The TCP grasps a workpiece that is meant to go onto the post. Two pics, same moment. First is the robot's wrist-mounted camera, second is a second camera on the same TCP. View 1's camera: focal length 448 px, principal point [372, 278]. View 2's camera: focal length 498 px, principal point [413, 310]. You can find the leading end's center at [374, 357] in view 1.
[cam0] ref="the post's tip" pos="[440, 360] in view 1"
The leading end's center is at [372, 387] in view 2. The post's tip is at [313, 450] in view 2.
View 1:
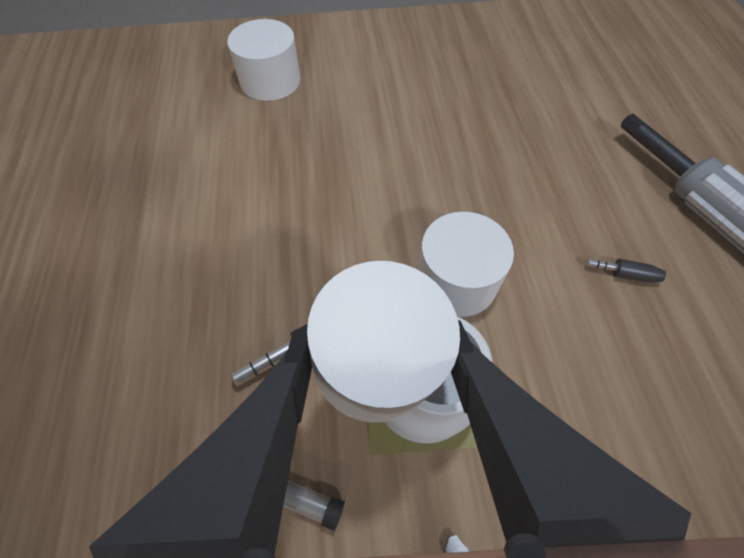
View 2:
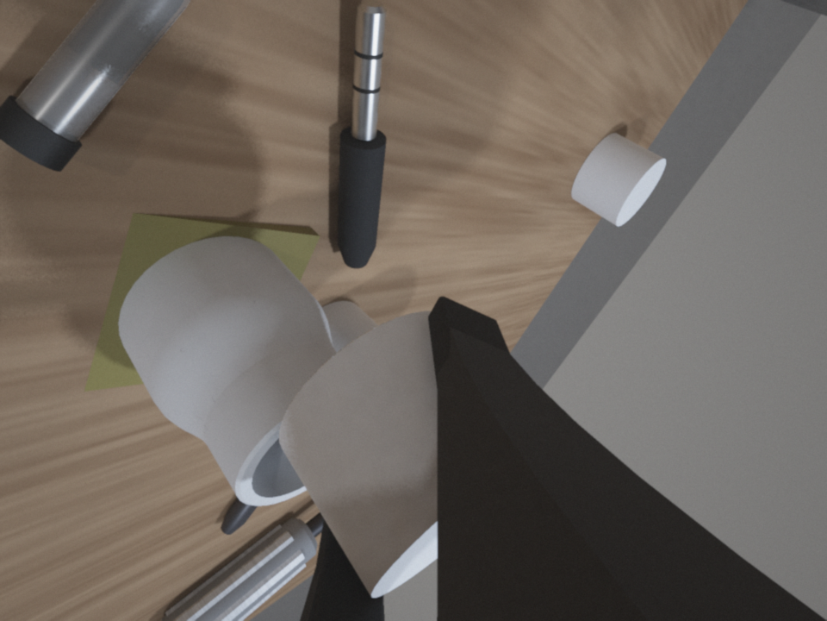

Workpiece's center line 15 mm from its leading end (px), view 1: [379, 344]
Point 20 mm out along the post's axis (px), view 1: [451, 343]
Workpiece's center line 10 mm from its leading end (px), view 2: [403, 427]
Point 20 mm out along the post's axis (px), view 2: [369, 527]
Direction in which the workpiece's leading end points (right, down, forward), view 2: [-0.60, -0.66, 0.46]
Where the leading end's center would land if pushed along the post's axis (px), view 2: [360, 372]
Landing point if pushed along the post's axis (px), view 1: [374, 361]

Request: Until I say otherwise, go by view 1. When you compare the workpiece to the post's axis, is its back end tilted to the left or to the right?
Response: Right

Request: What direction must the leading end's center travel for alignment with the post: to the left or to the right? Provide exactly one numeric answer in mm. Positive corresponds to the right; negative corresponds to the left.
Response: 21

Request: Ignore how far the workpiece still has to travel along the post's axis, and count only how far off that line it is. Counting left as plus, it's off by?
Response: 21 mm

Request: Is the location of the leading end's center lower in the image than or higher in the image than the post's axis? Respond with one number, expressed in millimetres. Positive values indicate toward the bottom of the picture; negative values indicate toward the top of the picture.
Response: 0

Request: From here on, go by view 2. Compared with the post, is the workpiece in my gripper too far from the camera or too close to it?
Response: It's too close to the camera.
